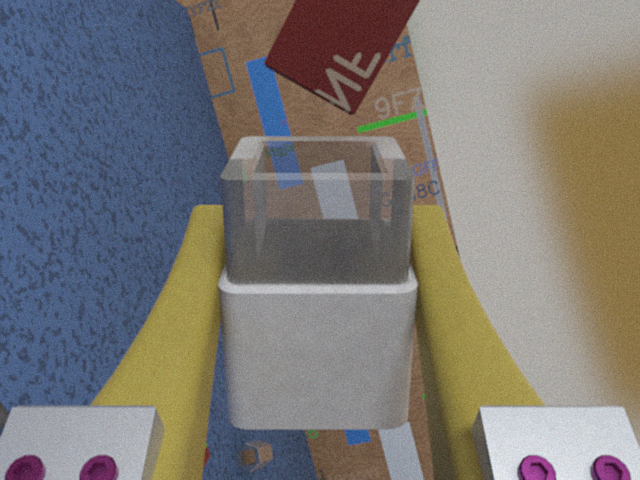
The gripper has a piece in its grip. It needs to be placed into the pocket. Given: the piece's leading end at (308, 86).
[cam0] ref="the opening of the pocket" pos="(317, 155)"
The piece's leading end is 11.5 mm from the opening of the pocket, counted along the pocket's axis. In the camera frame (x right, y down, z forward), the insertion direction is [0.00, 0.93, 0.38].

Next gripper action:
Tilt the piece's back end 29° to the left, pivoting on its tip. Shift the piece 1.5 mm to the right and 2.5 mm toward the viewer. Then slide it straight in.

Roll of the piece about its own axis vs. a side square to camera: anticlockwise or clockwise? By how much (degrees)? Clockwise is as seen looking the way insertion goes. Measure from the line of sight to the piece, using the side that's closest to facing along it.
Anticlockwise, 3°
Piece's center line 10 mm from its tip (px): (337, 32)
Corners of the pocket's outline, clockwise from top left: (263, 141), (371, 141), (383, 171), (252, 171)
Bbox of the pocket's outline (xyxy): [252, 141, 383, 171]
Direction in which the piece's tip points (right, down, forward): [-0.49, 0.82, 0.30]
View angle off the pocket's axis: 76°
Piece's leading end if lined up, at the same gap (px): (317, 88)
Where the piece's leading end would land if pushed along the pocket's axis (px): (309, 151)
